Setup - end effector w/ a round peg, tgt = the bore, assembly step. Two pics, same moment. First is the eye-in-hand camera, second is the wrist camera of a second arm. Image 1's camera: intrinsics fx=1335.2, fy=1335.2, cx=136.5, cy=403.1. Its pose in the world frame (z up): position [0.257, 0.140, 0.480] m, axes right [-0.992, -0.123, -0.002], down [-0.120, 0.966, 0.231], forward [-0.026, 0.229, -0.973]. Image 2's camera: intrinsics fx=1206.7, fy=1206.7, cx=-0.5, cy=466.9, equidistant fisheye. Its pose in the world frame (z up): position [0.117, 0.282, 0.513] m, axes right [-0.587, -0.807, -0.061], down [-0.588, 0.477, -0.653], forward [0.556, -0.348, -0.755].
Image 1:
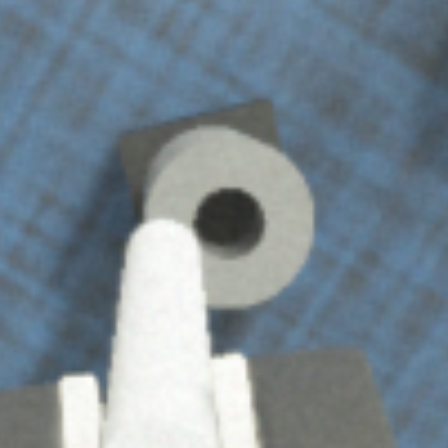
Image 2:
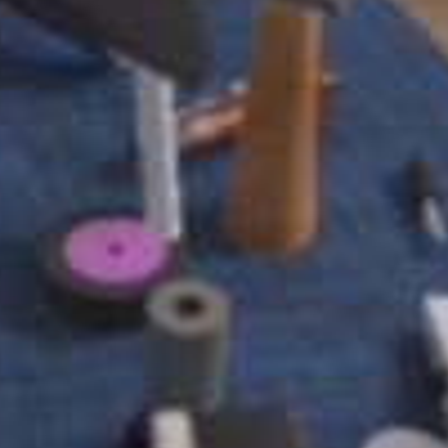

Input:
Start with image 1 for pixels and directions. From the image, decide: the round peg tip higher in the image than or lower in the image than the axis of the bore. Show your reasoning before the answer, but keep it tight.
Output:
Tip at (162,256), bore at (229,223)
Gap along the axis ≈ 16.0 mm
Pushed straight in, it lands at (159,235)
Its miss has a component of 12.1 px down in the image
Scale that way ≈ 10.45 px/mm
Offset = 12.1 / 10.45 = 1.2 mm
=> lower
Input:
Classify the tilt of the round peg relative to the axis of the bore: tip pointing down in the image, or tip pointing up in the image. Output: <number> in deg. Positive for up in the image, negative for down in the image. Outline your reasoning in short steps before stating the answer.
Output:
Tip at (162,256)
30 mm back along its center line: (161,362)
If it were straight, that would be at (170,315)
The difference has a component of 47.0 px down in the image
At about 15.64 px/mm, that's 47.0 / 15.64 = 3.0 mm
Its tail end leans asin(3.0 / 30) = 6° that way, so its tip points up in the image
=> +6
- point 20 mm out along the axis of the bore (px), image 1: (245,248)
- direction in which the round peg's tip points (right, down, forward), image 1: [0.02, -0.33, 0.94]
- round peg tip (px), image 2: (162,232)
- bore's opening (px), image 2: (188,306)
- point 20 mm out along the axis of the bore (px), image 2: (193,228)
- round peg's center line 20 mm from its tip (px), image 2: (157,151)
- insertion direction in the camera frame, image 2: [0.06, 0.65, 0.75]
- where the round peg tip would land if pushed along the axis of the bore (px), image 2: (160,293)
